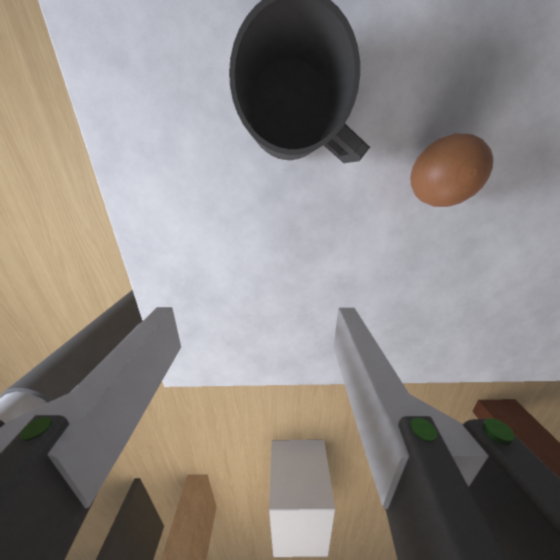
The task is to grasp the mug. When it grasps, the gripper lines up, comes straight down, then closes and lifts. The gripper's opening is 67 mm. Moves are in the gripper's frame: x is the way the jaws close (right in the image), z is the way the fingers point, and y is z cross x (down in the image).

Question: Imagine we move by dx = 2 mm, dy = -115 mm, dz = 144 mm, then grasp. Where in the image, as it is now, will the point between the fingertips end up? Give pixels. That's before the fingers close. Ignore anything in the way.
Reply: (269, 93)

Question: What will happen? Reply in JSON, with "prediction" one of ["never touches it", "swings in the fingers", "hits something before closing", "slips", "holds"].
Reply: {"prediction": "holds"}
